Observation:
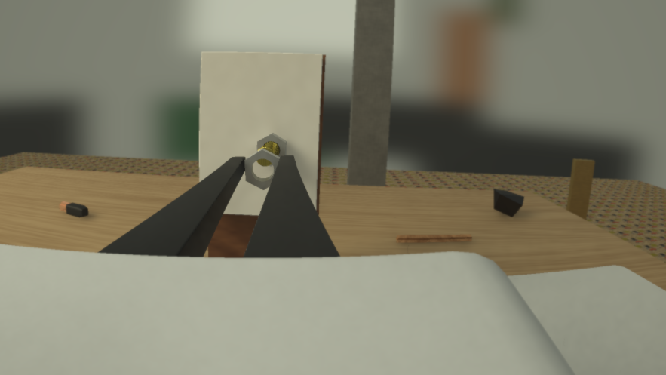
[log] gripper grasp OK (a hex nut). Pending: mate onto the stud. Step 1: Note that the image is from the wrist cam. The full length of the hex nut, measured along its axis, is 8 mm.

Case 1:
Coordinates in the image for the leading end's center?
x=263, y=167
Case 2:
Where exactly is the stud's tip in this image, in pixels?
x=264, y=156
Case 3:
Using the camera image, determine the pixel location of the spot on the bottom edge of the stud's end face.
x=265, y=166
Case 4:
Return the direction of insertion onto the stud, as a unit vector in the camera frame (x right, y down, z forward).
[-0.06, -0.16, 0.99]
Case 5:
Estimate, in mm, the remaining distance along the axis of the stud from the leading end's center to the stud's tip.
Can't tell exactly when looking along the axis: about 1 to 22 mm. A look from the side would settle it.
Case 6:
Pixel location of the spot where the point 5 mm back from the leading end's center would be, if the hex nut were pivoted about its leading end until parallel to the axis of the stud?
x=261, y=169
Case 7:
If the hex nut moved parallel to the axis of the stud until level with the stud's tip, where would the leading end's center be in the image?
x=266, y=163
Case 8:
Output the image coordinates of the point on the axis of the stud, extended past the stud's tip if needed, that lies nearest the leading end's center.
x=261, y=160
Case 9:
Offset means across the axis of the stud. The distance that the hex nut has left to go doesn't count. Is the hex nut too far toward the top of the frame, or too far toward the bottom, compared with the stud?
Too far toward the bottom
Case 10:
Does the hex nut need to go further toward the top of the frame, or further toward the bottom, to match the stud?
Further toward the top
